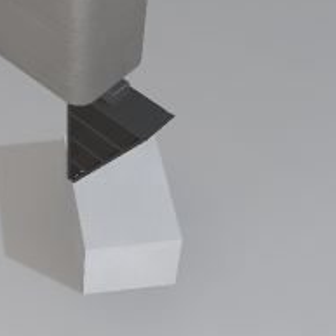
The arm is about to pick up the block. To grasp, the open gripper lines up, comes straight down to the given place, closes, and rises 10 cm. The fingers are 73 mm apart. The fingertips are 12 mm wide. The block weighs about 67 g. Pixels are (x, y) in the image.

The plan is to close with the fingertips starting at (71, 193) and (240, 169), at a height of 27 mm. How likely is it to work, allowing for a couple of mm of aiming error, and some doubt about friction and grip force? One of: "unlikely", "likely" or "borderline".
borderline
